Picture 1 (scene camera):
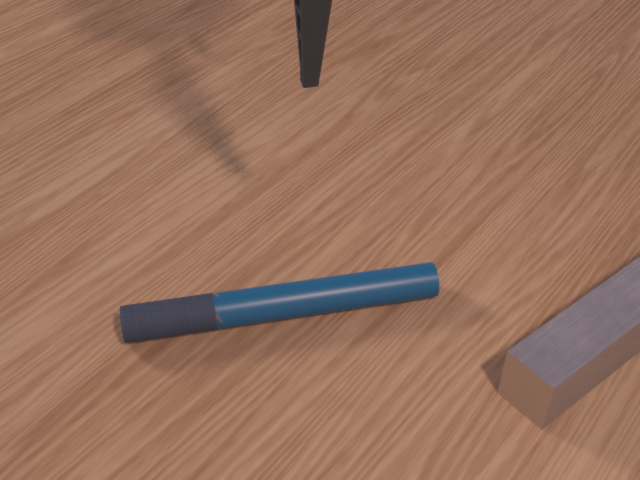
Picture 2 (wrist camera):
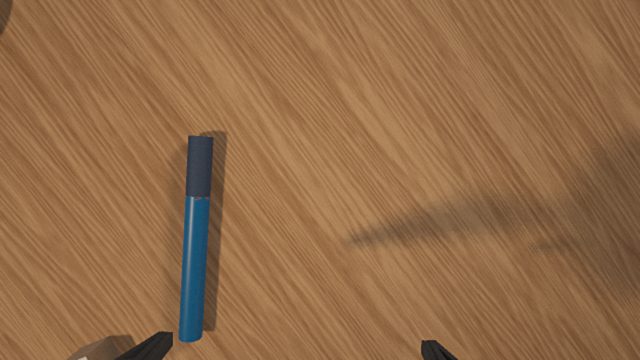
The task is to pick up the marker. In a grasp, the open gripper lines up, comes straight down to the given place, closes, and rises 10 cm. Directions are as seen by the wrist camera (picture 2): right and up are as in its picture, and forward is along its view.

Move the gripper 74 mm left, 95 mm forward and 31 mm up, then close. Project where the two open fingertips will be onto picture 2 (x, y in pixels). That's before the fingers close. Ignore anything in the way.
[123, 231] and [274, 236]

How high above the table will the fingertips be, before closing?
8 mm

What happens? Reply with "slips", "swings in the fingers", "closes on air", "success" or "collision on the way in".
success

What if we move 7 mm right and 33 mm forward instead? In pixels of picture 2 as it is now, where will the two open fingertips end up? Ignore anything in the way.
[213, 309] and [416, 316]

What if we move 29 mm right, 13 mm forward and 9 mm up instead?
[247, 306] and [474, 313]

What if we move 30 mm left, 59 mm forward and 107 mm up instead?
[164, 111] and [341, 116]

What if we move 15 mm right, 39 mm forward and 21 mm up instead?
[233, 265] and [428, 271]
